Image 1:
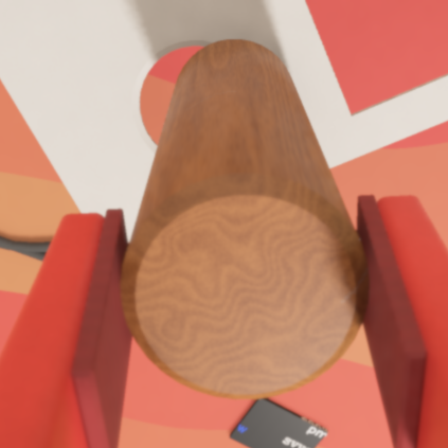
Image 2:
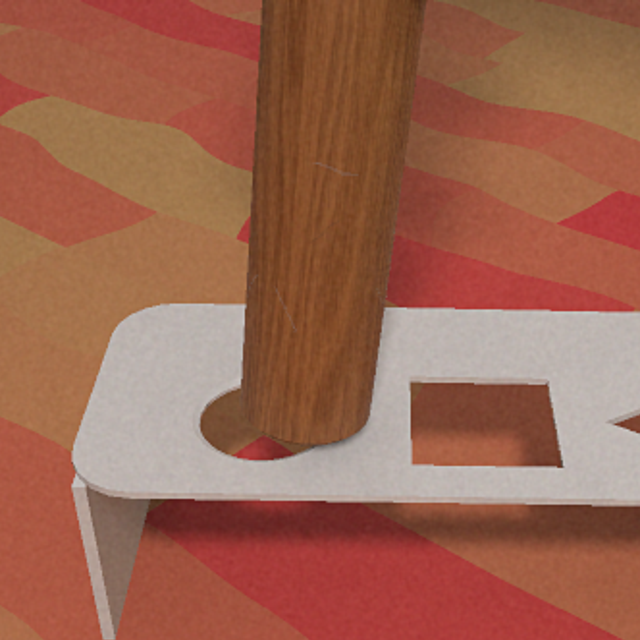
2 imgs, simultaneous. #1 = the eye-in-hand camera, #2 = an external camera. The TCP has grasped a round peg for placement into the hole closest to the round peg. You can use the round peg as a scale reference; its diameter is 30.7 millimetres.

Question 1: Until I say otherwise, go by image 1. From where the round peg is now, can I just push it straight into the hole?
No. Tilt the round peg's tail end 3° left and 6° away from the camera, pivoting on its leading end. Move the round peg 8.1 mm left and 5.5 mm away from the camera. Then guide it straight in.
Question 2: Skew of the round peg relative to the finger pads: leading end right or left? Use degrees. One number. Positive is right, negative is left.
0
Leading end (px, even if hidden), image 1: (234, 101)
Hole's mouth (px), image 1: (198, 109)
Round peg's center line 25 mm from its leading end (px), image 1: (236, 124)
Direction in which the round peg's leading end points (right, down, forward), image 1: [-0.04, -0.43, 0.90]
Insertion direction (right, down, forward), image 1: [0.04, -0.50, 0.86]
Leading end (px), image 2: (305, 411)
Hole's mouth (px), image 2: (264, 416)
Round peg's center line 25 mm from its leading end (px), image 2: (313, 320)
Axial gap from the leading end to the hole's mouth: 2.5 mm
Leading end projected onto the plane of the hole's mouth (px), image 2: (305, 420)
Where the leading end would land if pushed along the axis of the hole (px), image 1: (235, 98)
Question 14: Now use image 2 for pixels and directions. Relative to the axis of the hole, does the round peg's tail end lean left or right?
Right
